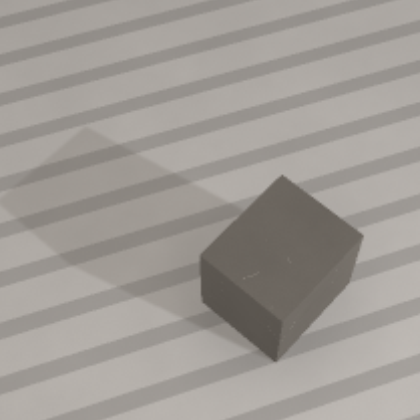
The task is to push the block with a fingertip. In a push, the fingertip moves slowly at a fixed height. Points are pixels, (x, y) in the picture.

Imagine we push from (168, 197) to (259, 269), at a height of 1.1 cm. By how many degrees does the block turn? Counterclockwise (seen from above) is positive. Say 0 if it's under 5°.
0
